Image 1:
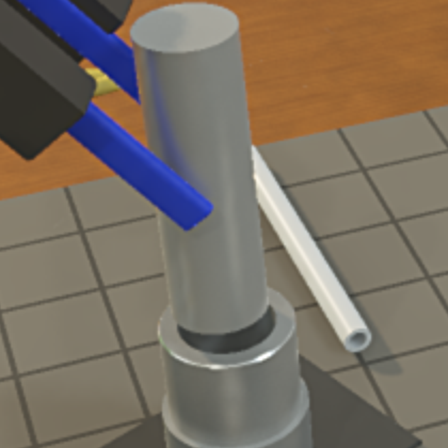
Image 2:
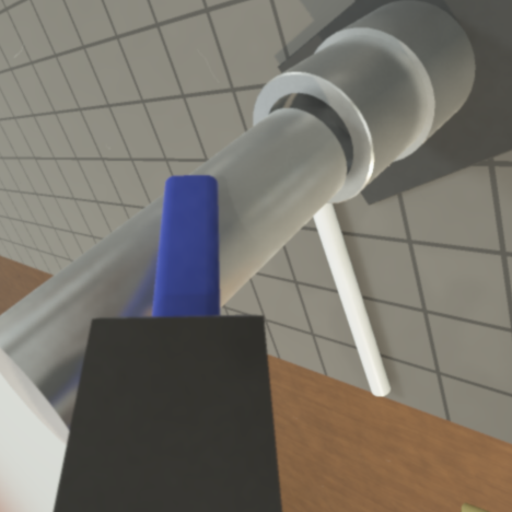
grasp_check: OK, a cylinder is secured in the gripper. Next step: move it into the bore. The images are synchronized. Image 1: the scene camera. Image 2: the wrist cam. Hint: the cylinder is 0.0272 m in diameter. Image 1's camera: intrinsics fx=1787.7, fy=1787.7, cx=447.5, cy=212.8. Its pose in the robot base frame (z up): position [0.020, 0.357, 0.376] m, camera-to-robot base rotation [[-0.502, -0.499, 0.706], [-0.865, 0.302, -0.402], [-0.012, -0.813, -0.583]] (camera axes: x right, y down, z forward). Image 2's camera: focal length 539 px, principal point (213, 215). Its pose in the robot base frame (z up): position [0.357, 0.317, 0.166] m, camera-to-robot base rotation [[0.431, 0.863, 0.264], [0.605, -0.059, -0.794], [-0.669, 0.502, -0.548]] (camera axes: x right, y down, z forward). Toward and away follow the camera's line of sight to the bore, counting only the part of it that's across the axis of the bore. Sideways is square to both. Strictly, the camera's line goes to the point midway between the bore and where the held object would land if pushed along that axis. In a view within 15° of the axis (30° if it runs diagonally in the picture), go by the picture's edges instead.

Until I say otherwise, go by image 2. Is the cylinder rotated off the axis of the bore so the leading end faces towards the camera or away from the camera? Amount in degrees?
towards, 1°
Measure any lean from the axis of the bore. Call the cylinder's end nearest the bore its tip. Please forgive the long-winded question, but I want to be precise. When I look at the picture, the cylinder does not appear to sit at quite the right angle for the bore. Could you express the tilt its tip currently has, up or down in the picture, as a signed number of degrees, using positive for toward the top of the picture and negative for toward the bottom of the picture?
+3°
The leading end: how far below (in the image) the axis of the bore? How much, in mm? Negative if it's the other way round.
2
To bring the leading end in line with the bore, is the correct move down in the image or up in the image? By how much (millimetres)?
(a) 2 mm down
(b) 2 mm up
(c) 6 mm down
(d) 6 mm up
b
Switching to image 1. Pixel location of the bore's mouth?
(226, 322)
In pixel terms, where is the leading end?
(219, 305)
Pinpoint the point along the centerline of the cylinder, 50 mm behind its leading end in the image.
(200, 151)
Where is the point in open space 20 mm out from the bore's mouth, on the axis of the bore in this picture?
(220, 265)
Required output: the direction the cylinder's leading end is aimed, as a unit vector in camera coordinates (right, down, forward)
[0.03, 0.84, 0.54]
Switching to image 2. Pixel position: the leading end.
(300, 155)
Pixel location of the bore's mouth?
(307, 141)
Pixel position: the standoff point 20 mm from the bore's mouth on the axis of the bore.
(261, 176)
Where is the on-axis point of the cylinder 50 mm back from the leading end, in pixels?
(168, 269)
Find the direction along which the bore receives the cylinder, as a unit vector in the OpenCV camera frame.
[0.67, -0.50, 0.55]
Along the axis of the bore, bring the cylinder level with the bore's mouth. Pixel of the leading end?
(312, 146)
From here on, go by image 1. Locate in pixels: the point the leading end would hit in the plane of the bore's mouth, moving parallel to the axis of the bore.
(221, 320)
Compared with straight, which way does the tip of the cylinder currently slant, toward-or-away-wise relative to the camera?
Toward the camera
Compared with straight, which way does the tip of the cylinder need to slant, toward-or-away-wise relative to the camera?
Away from the camera
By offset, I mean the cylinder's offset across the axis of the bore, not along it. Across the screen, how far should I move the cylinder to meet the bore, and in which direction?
1 mm to the right
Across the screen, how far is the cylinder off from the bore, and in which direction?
1 mm to the left
